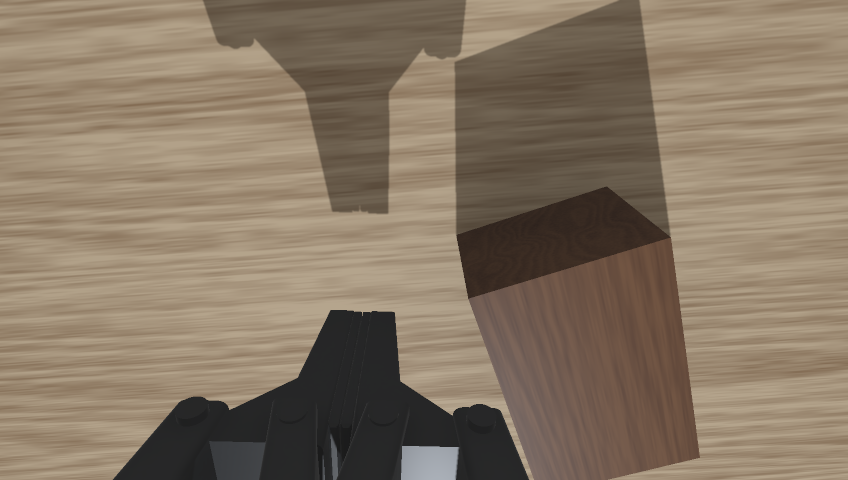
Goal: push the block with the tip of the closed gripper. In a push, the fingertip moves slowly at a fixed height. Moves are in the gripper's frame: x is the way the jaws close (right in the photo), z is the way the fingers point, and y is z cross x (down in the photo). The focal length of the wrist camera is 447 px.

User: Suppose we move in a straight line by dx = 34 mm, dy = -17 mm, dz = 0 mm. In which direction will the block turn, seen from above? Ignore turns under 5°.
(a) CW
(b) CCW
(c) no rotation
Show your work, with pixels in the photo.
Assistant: The push goes from [363, 347] to [520, 289].
In the photo, it goes mostly right.
The center of mass is at [573, 341]. Projected to the push's height, it's at [585, 366].
The push's line passes above the center of mass.
Pushing right, above the center of mass, turns it clockwise.
Answer: a

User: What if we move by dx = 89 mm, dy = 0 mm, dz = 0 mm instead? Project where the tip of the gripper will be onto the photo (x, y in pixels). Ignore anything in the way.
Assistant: [742, 359]
